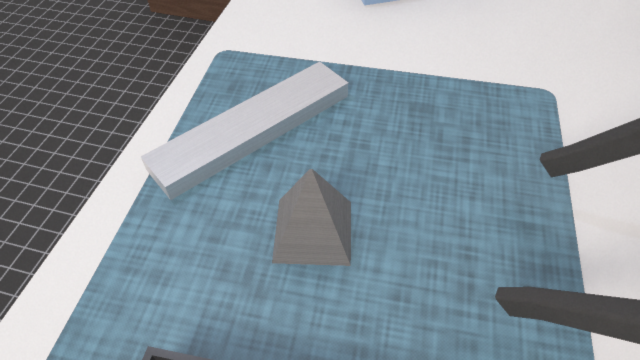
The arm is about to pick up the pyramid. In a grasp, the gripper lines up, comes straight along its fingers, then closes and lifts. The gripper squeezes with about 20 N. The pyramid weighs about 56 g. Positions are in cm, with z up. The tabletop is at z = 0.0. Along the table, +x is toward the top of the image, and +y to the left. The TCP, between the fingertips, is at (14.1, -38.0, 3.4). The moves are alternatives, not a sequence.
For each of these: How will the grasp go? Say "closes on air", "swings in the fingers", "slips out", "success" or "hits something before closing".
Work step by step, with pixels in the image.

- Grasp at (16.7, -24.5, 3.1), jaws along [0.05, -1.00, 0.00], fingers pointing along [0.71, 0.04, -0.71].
Open fingertips: (229, 200) and (387, 193)
Their height above the table: 3.1 cm
Way in: clear.
The fingers overlap it by 2.6 cm from their tips.
Width at the pads: 3.2 cm
Once gripped, the pads press on it about 20° from head-on.
Weight: about 56 g
Center of mass: (312, 217)
The pads can hold that.
Answer: success

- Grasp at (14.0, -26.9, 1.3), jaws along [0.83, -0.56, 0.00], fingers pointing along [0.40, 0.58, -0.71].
Open fingertips: (298, 308) and (384, 193)
Their height above the table: 1.3 cm
Way in: clear.
The fingers overlap it by 0.3 cm from their tips.
They meet a corner or a slope.
That's too steep for friction to hold.
Answer: slips out

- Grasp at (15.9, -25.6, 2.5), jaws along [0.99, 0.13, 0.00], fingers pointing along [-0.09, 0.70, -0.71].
Open fingertips: (315, 154) and (337, 283)
Their height above the table: 2.5 cm
Way in: clear.
The fingers overlap it by 1.4 cm from their tips.
Width at the pads: 3.7 cm
Once gripped, the pads press on it about 25° from head-on.
Weight: about 56 g
Center of mass: (312, 217)
The pads can hold that.
Answer: success

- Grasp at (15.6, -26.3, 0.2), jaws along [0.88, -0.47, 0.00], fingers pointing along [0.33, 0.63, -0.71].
Open fingertips: (298, 296) and (366, 182)
Their height above the table: 0.2 cm
Way in: a finger hits the table at (308, 314).
Answer: hits something before closing
